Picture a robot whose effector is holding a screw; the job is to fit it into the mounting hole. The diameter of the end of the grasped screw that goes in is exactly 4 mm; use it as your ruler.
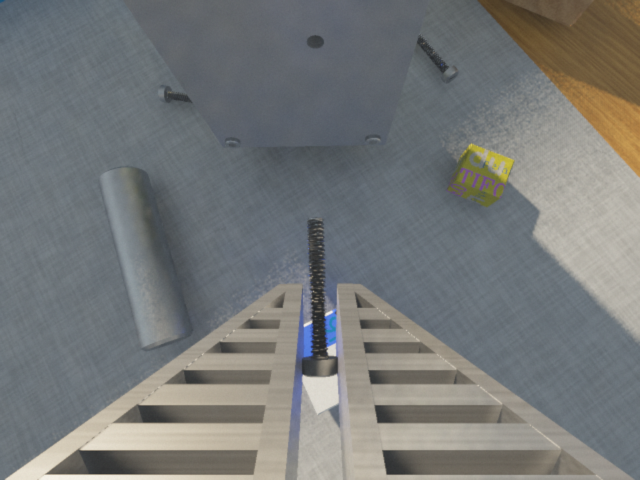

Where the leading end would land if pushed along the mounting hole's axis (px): [315, 48]
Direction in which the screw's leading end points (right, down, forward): [-0.03, -0.98, 0.20]
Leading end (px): [315, 219]
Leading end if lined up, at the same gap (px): [314, 216]
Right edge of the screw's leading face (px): [324, 219]
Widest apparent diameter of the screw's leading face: 17 px
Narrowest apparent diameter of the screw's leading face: 4 px
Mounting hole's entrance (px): [315, 42]
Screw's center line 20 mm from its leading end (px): [318, 310]
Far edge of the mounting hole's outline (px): [315, 48]
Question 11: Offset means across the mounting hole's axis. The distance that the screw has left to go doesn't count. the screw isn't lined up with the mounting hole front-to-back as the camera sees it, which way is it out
back, away from the camera
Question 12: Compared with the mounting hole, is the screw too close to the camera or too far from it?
Too far
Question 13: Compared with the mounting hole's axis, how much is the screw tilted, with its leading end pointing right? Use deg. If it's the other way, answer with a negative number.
-2
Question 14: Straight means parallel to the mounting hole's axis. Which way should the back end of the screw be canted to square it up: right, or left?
It should be canted left.
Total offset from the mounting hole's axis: 2.1 mm
